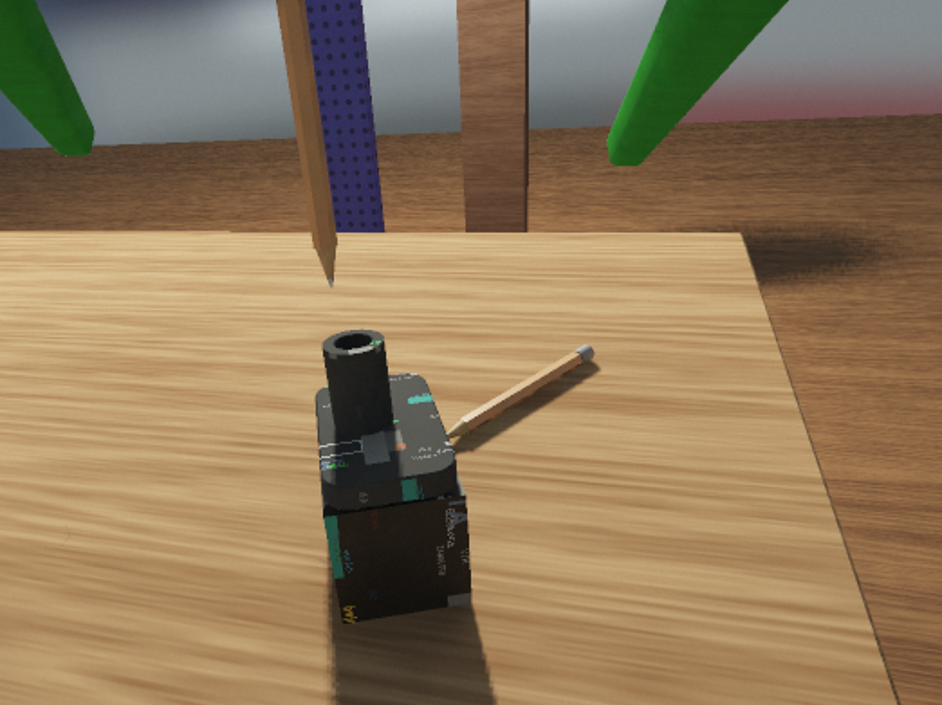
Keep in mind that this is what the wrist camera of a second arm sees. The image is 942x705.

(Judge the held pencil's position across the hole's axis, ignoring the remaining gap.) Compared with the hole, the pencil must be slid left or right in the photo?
Right
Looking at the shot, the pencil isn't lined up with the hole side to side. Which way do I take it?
Right
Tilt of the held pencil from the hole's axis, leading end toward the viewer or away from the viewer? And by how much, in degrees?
0.4 degrees toward
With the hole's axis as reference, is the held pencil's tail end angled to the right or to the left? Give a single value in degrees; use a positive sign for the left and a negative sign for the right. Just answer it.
-0.1
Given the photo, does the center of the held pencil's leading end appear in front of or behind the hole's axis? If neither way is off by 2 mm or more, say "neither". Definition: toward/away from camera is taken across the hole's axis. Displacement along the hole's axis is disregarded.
behind
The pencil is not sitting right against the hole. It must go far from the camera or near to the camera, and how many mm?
Near to the camera, by 10.8 mm.
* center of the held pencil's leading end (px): (331, 287)
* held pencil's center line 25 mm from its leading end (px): (321, 218)
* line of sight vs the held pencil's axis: 72.7 degrees
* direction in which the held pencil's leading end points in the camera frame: [0.10, 0.89, 0.45]
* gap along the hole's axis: 17.6 mm
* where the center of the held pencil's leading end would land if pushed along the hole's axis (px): (338, 332)
